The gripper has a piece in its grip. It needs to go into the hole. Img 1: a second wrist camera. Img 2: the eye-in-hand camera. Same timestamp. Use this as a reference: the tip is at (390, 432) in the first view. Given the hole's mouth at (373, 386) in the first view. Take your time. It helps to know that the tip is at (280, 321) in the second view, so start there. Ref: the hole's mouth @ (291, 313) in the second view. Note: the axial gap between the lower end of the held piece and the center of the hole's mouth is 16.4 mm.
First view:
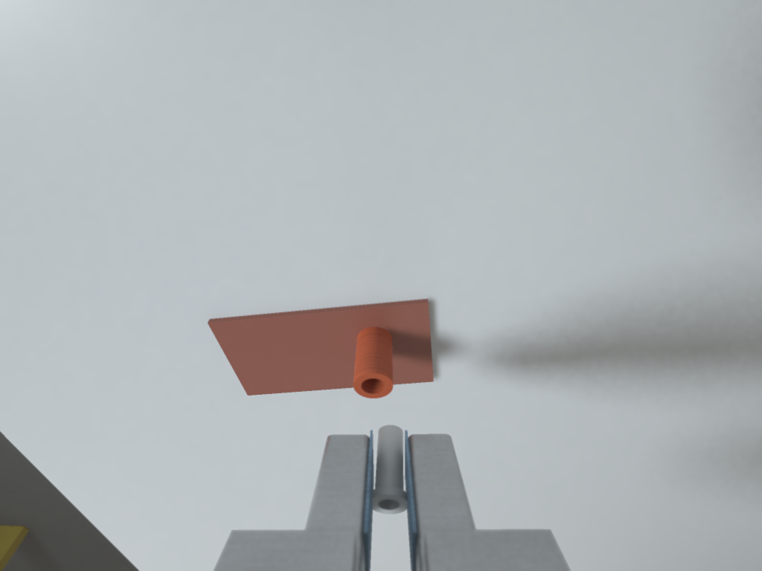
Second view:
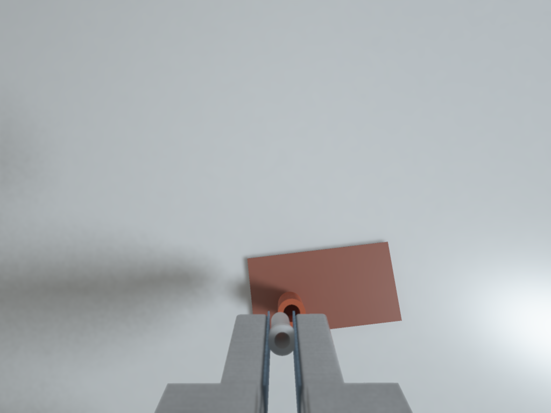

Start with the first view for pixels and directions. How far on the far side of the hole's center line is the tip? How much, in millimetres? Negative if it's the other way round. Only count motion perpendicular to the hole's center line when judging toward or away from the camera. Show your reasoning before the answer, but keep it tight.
The first view: tip at (390, 432), hole at (373, 386)
The second view: tip at (280, 321), hole at (291, 313)
Let g be the gap along the axis, d the offset away from the first view's camera, and s the offset to the right in the first view
s ≈ 5.6 mm
In the first view it looks 13.1 mm out along the axis: 0.79 g + 0.62 d - 0.02 s = 13.1
In the second view it looks 2.2 mm out along the axis: 0.22 g - 0.95 d - 0.2 s = 2.2
Solving: g = 16.5 mm, d = 0.3 mm
Answer: 0.3
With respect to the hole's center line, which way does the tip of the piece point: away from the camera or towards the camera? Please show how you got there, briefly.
If it were straight, the piece would be seen about 58° from end-on
It's seen about 56° from end-on
Its back end leans 58 - 56 = 2° towards the camera, so its tip points away from the camera
Answer: away
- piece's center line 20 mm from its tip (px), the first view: (388, 502)
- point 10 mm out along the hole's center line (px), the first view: (372, 412)
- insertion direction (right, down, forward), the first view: [0.01, -0.61, 0.79]
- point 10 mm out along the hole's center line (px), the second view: (292, 318)
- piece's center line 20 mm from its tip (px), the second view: (282, 339)
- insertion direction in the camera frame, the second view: [0.01, 0.14, 0.99]
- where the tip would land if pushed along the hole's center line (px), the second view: (280, 312)
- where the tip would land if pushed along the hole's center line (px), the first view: (390, 387)
